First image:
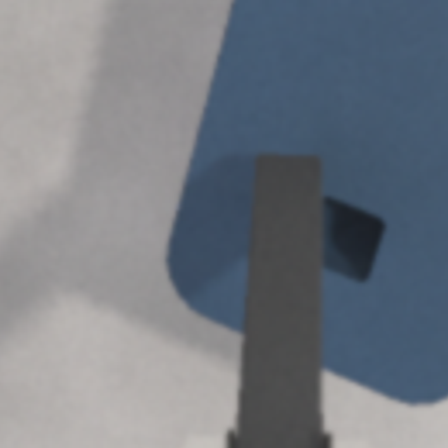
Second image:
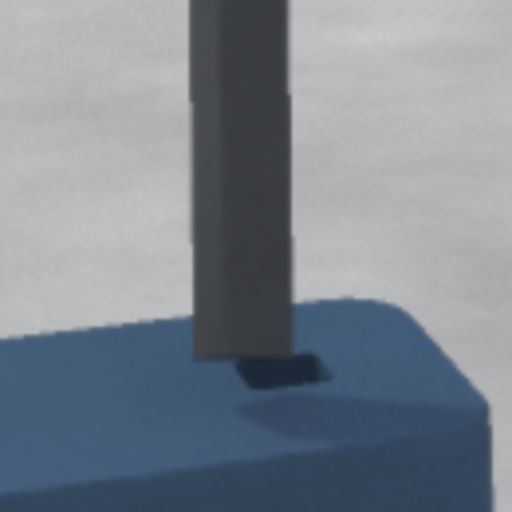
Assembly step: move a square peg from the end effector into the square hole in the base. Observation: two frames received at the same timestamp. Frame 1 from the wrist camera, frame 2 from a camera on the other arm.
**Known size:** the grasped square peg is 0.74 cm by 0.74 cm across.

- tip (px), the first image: (287,184)
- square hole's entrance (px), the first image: (344,239)
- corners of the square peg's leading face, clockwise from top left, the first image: (255,153), (322,156), (319,214), (254,211)
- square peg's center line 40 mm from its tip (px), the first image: (280,390)
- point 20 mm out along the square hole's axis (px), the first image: (280,288)
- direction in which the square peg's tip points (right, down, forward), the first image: [0.00, -0.52, 0.85]
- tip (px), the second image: (243,358)
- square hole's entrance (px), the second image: (283,371)
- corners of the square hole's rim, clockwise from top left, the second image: (230,362), (314,351), (337,380), (251,391)
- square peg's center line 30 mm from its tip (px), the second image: (239,48)
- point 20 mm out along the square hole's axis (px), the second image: (272,179)
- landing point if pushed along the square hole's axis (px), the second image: (246,403)
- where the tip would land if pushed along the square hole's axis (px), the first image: (302,175)
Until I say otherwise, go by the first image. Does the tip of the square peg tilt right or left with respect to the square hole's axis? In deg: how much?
left, 19.6°
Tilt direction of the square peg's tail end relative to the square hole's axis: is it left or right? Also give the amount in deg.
right, 19.6°
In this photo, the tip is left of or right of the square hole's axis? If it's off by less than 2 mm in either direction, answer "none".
left
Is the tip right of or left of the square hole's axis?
left
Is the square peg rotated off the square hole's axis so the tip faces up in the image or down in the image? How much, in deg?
up, 14.4°
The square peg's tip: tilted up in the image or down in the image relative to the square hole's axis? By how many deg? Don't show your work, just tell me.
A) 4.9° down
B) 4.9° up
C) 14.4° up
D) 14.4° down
C
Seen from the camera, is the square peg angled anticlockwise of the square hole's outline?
Yes
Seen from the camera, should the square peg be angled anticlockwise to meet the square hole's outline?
No
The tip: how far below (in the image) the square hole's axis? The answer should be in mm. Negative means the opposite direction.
-7.2
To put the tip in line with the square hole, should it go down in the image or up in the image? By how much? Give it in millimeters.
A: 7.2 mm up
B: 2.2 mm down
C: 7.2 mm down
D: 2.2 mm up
C
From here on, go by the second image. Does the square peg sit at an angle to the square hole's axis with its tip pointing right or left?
left
